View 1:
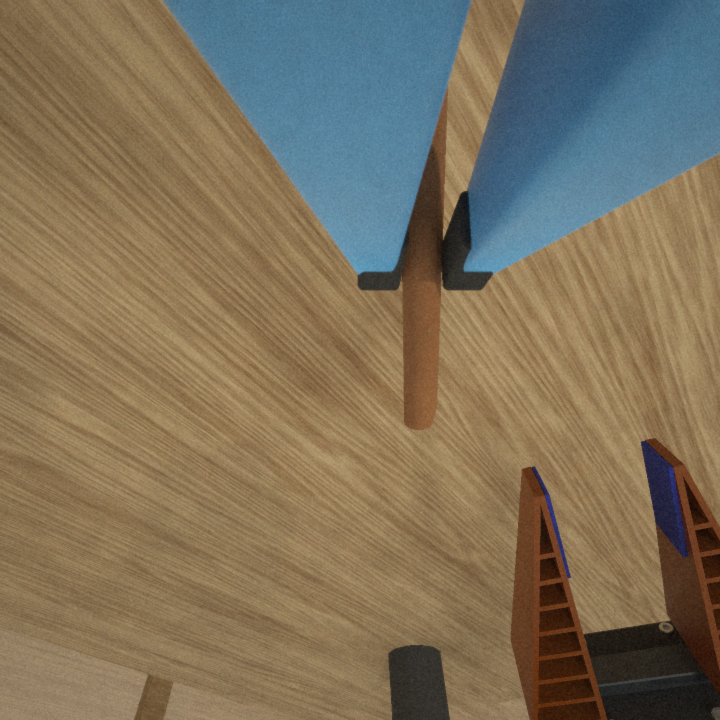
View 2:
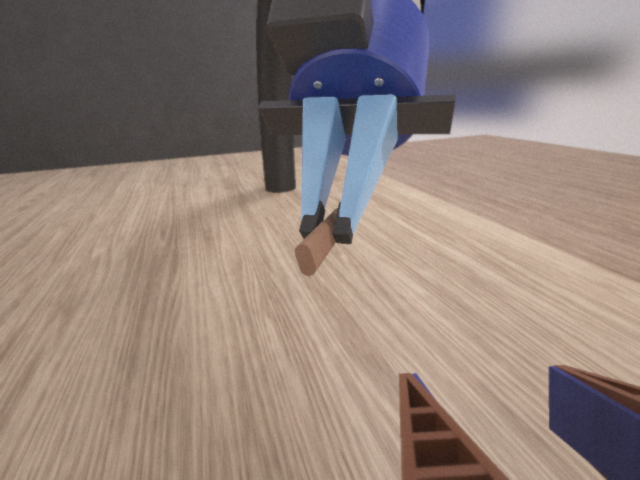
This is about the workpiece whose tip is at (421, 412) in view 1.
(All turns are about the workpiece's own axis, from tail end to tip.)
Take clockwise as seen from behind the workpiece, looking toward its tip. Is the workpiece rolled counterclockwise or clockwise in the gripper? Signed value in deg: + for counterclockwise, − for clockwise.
-18

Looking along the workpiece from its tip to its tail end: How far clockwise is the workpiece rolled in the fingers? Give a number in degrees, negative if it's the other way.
-18

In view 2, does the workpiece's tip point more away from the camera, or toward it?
Toward
